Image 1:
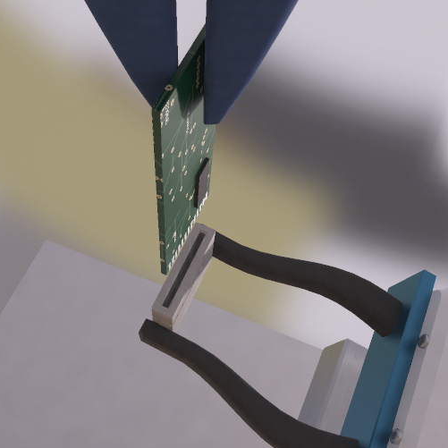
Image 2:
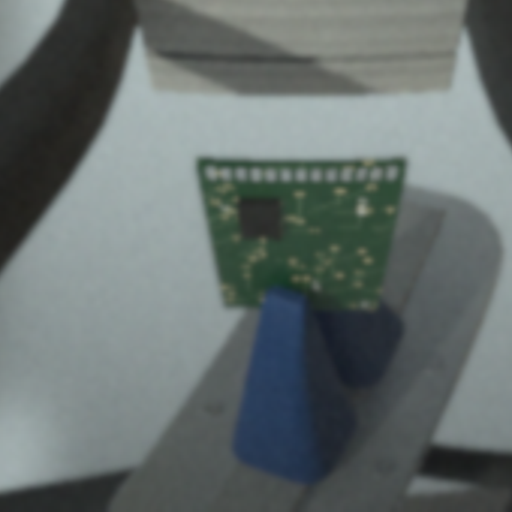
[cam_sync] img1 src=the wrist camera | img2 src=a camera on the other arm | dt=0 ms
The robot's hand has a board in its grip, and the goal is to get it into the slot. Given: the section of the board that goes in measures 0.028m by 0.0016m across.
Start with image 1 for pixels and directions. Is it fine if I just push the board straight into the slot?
Yes. It's lined up and straight, so slide it straight in.

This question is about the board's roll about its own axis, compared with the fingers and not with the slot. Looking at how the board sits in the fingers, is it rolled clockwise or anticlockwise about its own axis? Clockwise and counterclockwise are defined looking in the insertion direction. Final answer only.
Clockwise
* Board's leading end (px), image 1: [185, 232]
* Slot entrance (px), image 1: [184, 268]
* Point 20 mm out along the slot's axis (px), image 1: [185, 239]
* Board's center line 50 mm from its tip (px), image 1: [189, 112]
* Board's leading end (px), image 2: [301, 163]
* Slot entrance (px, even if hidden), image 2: [301, 72]
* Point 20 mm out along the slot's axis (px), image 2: [301, 151]
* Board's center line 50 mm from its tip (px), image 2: [300, 282]
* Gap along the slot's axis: 23.8 mm
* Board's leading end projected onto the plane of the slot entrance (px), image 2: [301, 72]
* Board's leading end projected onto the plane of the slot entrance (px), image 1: [184, 268]
